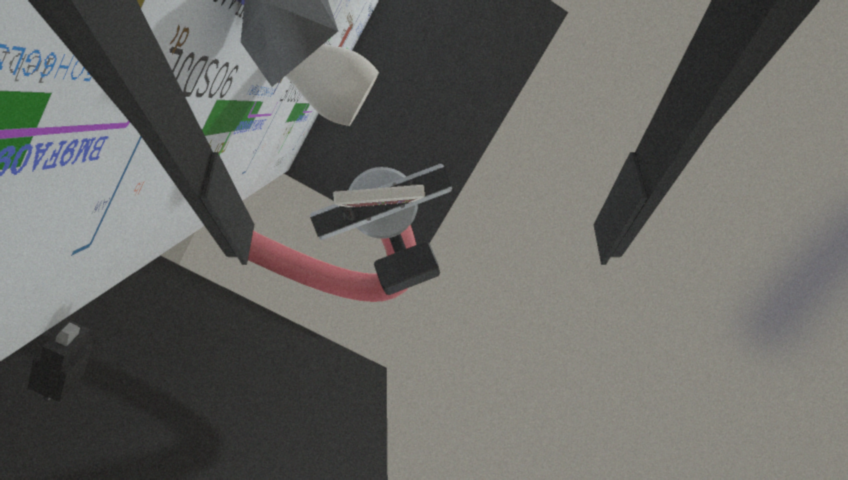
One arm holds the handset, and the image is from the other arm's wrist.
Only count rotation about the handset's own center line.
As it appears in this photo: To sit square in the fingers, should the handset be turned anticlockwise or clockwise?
anticlockwise
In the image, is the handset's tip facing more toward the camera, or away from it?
toward
